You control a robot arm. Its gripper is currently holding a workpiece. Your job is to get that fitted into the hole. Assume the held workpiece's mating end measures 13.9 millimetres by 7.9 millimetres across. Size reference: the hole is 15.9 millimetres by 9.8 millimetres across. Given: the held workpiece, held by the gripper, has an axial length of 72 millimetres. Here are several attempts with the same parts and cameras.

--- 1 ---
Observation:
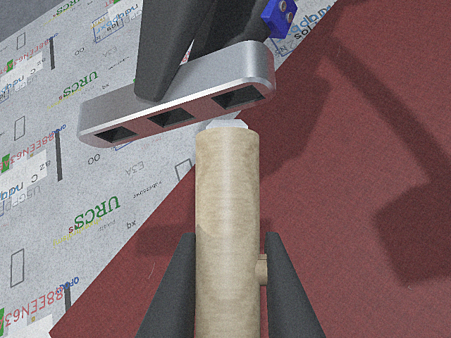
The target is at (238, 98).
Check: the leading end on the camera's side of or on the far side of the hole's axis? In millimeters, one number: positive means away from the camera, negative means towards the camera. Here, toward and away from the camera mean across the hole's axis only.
-4
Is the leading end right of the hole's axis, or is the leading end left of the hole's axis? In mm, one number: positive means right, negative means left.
-4
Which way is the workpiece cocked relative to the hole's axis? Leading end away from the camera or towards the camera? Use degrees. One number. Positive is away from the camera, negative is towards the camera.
2
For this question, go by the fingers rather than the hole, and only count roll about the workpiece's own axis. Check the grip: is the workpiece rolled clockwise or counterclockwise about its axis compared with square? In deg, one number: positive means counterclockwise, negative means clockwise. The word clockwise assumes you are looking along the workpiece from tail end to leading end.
0
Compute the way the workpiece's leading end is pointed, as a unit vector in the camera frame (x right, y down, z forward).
[0.00, -0.93, 0.37]
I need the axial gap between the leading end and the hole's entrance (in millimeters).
12 mm

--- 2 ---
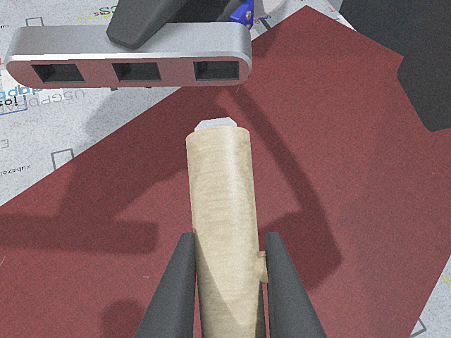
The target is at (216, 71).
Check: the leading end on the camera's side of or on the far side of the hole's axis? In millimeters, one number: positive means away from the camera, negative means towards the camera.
-4
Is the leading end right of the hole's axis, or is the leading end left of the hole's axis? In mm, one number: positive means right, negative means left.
0
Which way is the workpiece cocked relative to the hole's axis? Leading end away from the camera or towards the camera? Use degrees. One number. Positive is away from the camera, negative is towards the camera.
-7
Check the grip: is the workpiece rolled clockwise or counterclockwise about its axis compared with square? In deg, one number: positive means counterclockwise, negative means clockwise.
6
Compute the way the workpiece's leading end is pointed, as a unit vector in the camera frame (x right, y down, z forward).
[-0.08, -0.93, 0.35]
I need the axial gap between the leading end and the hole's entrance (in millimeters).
26 mm

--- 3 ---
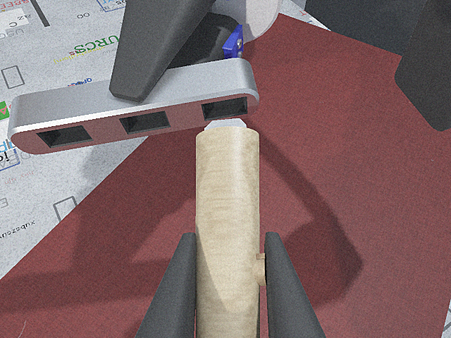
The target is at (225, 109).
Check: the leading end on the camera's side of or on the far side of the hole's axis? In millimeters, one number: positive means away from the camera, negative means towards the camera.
-8
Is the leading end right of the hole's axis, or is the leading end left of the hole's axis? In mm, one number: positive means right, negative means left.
0
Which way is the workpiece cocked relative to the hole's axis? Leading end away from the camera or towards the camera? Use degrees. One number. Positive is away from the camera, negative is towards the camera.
-6
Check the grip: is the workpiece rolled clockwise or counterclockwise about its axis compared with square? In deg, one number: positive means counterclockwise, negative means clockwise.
9
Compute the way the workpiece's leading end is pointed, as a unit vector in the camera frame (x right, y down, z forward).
[0.00, -0.93, 0.37]
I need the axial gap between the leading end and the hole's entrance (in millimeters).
12 mm

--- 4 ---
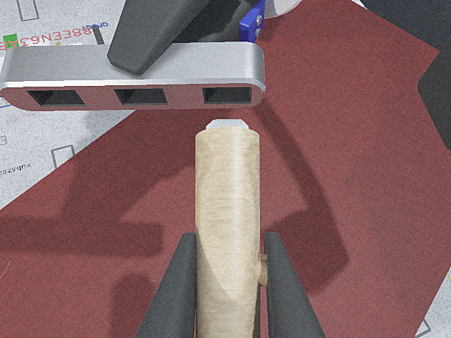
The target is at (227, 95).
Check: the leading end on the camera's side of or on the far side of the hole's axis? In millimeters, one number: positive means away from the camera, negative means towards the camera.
0
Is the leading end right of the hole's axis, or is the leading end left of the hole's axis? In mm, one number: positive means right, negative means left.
0
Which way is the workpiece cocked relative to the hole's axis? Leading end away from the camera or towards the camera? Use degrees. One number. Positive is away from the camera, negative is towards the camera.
0
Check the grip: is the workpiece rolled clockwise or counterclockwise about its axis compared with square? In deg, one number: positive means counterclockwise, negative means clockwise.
0
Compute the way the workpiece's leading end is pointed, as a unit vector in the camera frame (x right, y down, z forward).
[0.00, -0.93, 0.37]
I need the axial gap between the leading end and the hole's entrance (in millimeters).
11 mm

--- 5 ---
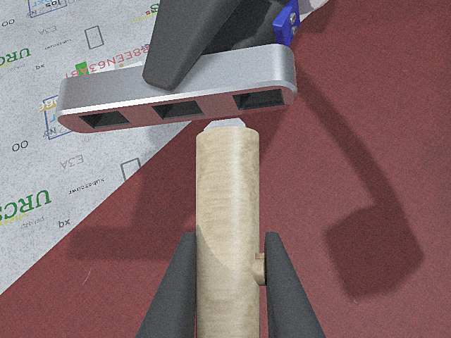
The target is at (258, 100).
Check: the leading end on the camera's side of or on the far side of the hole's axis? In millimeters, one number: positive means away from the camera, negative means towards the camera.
-2
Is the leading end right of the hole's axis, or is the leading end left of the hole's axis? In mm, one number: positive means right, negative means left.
-11
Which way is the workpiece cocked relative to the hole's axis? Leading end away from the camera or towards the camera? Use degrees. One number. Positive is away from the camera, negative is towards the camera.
0
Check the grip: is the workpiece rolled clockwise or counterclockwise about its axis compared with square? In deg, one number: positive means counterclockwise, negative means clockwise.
13
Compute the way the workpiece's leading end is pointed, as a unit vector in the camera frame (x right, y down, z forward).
[0.00, -0.93, 0.37]
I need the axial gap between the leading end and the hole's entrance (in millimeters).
10 mm
